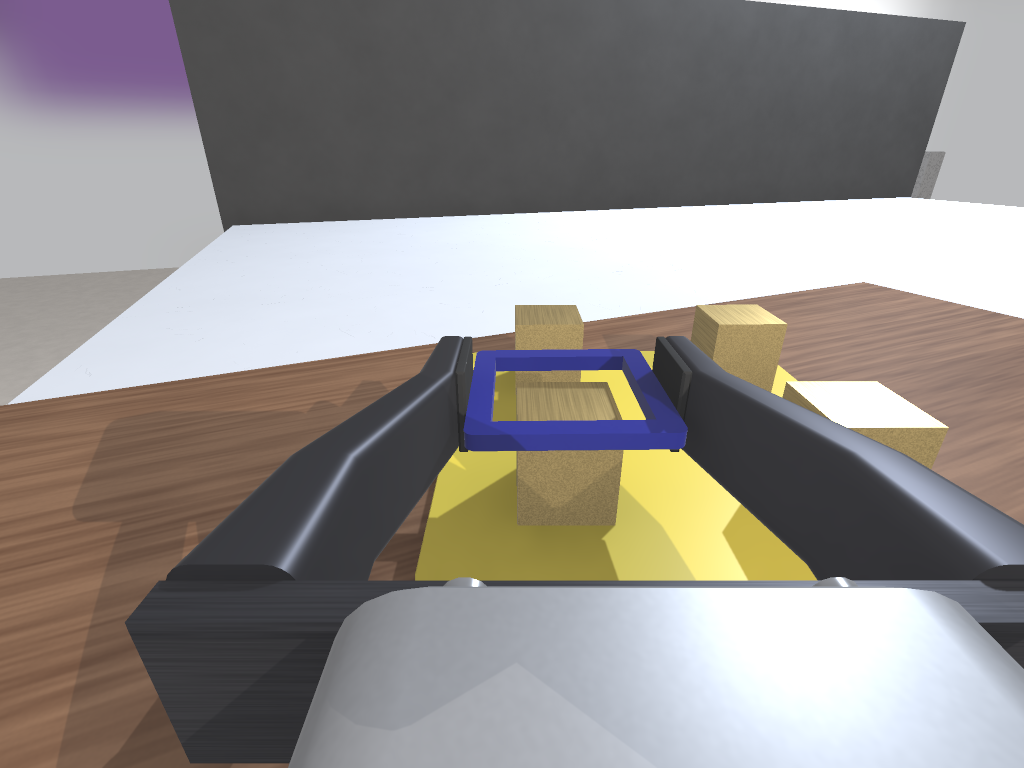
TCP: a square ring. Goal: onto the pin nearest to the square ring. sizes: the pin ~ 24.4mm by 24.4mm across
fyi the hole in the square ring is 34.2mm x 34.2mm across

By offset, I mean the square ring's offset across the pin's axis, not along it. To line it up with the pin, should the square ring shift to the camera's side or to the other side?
the other side

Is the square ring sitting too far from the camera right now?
No

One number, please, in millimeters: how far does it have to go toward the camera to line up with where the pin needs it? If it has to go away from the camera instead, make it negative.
-2 mm
